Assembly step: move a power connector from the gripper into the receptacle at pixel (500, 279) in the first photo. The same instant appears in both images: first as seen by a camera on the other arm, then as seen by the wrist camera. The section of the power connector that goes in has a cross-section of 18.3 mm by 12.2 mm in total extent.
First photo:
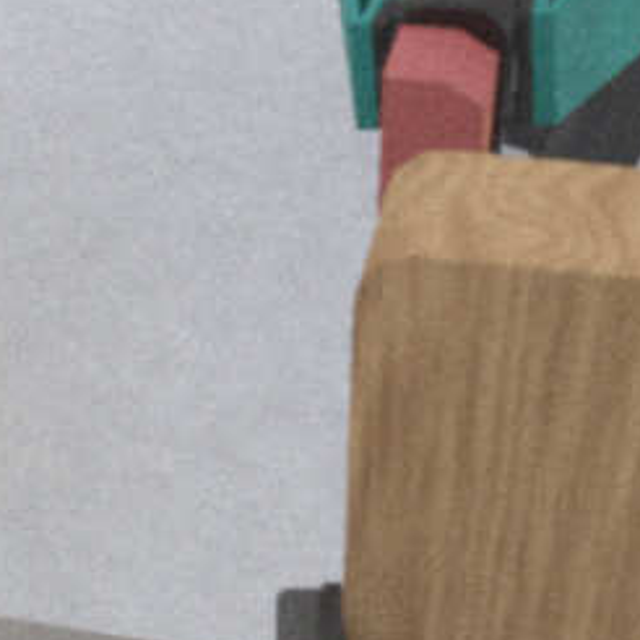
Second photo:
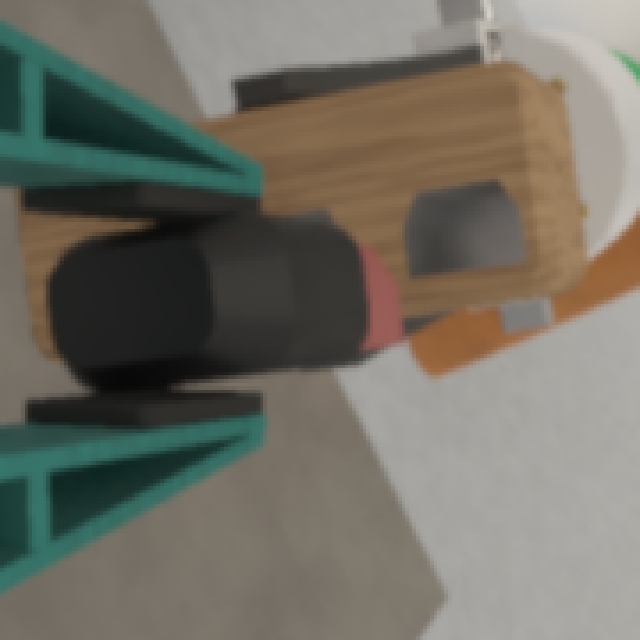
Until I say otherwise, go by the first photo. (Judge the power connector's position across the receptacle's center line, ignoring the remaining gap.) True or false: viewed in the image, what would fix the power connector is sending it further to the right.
True
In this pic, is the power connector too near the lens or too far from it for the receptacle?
Too far
